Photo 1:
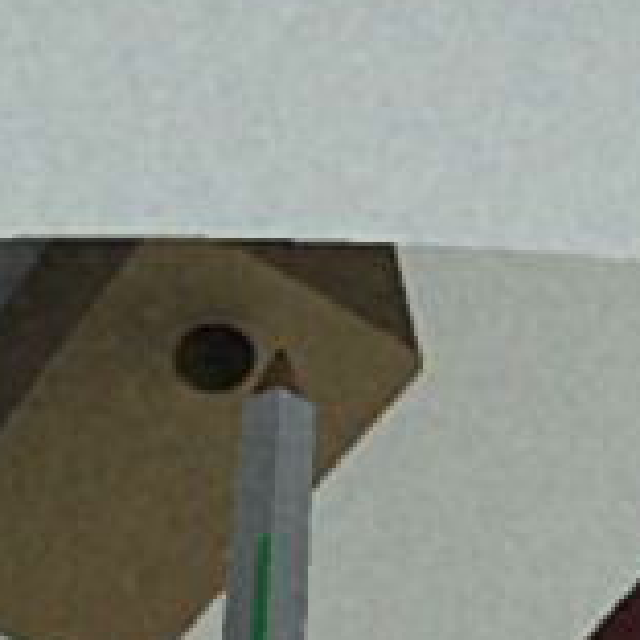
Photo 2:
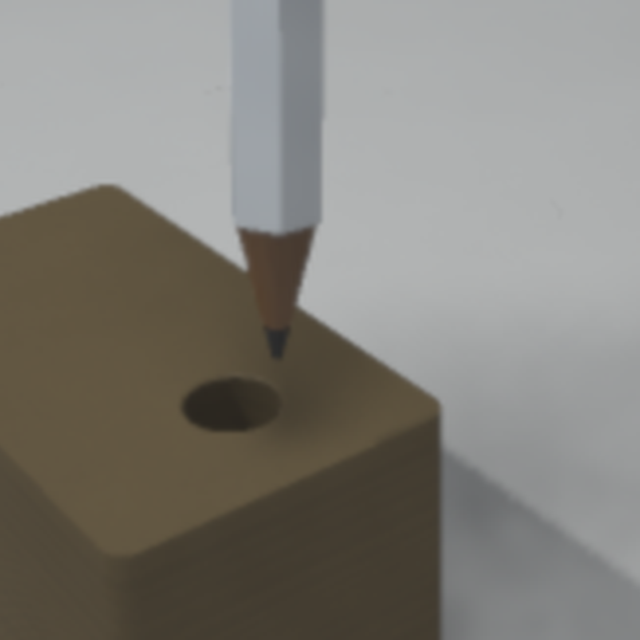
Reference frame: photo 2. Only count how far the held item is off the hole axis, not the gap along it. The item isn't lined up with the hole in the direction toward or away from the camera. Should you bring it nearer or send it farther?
Farther

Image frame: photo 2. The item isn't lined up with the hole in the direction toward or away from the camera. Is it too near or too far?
Too near

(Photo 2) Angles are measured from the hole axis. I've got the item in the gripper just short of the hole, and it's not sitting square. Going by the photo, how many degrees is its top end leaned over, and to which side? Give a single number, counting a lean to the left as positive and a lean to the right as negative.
-2°

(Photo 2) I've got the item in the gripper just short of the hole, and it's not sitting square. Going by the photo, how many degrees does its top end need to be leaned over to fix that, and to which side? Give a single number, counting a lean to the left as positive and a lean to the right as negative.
2°

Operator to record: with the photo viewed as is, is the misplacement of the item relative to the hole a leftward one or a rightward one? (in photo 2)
Rightward

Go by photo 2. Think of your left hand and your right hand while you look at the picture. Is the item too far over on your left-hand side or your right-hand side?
It's too far over on the right-hand side.

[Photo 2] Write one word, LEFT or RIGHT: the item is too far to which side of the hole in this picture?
RIGHT

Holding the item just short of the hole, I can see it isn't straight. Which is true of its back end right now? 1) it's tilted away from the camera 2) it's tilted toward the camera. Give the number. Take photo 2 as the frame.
1

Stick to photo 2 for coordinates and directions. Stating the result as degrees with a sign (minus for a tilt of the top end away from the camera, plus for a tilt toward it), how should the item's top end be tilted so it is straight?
+5°

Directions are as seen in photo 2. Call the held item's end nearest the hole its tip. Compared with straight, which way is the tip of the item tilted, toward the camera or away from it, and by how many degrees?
Toward the camera, 5°
